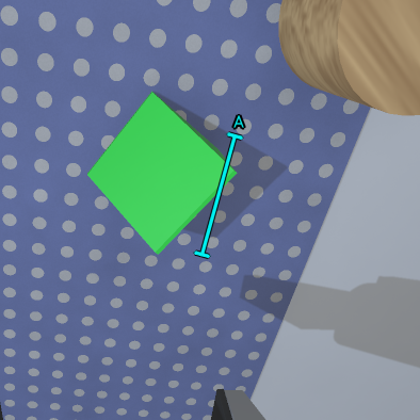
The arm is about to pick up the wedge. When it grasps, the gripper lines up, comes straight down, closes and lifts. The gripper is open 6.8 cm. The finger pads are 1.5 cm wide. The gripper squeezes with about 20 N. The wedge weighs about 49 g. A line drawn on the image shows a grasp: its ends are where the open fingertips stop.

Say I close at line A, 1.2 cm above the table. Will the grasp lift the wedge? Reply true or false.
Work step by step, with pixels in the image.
Open fingertips: (202, 254) and (234, 136)
Way in: clear.
The fingers overlap it by 2.8 cm from their tips.
They meet a corner or a slope.
That's too steep for friction to hold.
Answer: false
